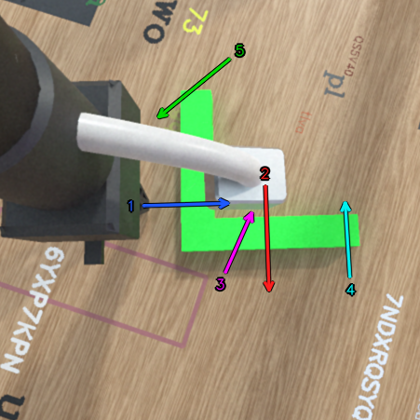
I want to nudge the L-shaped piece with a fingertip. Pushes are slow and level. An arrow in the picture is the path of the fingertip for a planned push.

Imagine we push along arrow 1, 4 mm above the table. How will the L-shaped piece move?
It slides along with almost no turn.

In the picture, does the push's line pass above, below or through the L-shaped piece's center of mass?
Through it

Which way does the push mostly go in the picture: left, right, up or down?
right

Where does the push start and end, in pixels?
From (143, 205) to (227, 203)
